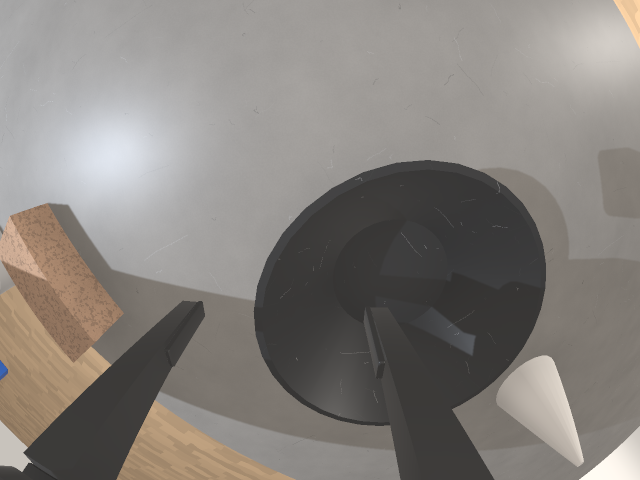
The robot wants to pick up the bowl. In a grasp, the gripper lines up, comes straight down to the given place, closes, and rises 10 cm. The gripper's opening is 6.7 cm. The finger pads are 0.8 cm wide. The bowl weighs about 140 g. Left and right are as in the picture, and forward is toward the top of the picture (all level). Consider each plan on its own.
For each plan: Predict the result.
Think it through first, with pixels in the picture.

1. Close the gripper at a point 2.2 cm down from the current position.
Open fingertips: [219, 285] and [358, 289]
Their height above the table: 3.5 cm
Way in: clear.
The fingers overlap it by 2.1 cm from their tips.
Width at the pads: 1.5 cm
Once gripped, the pads press on it about 20° from head-on.
Weight: about 140 g
Center of mass: [400, 294], 6.3 cm horizontally from the middle of where it's gripped
That's more twist than the pads can resist.
Answer: It swings in the fingers, since they grip too far from its center of mass.

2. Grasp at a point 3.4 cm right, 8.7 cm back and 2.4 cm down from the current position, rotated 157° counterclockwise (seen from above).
Open fingertips: [299, 394] and [393, 417]
Their height above the table: 3.4 cm
Way in: clear.
Between the pads: nothing. They close 0.7 cm to the side of it.
Answer: The fingers miss it, and close on air.
